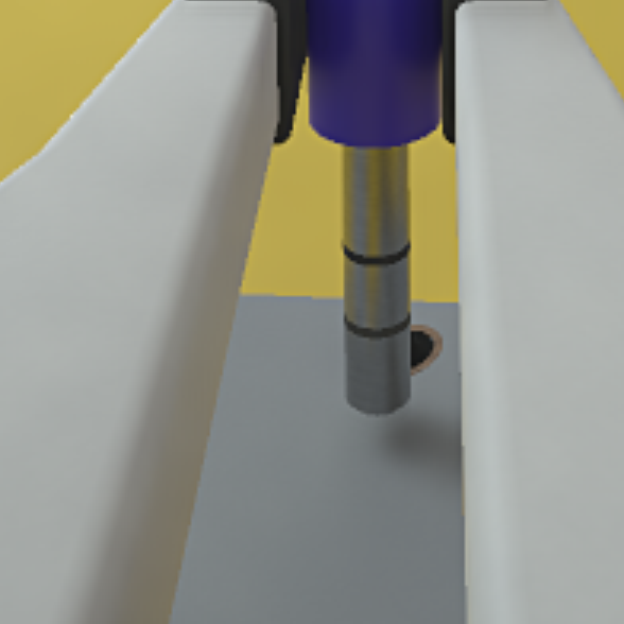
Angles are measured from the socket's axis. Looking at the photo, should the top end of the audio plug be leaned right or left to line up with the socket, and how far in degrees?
Left, 13°
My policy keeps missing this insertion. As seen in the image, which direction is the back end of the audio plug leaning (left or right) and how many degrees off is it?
Right, 13 degrees
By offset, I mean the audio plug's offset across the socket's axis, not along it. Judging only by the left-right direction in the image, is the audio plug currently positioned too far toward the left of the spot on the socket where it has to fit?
Yes
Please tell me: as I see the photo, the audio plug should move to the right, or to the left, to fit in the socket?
To the right
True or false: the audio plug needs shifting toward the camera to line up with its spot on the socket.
False
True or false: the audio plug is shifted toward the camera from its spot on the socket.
True
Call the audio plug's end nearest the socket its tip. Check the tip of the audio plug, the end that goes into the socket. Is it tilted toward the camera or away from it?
Away from it
